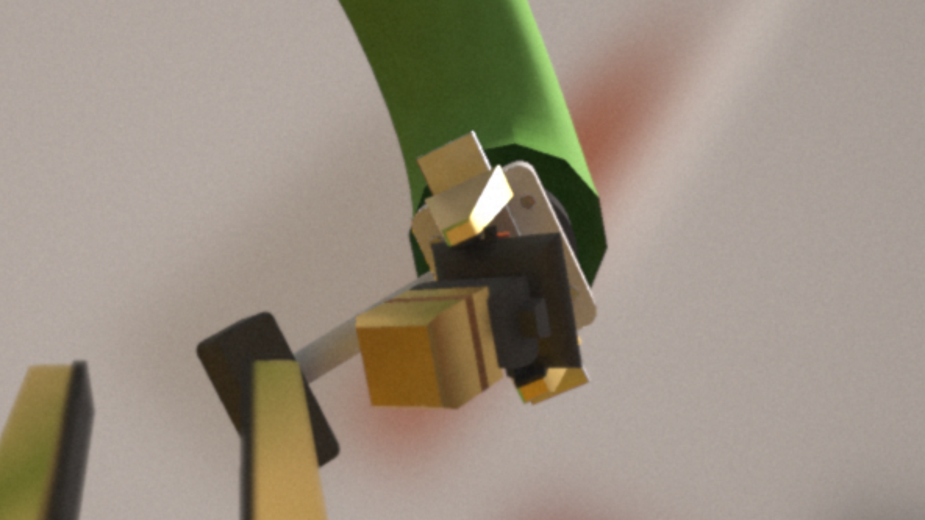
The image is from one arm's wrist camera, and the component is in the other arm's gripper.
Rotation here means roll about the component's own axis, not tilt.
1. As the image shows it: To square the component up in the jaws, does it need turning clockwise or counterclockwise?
counterclockwise
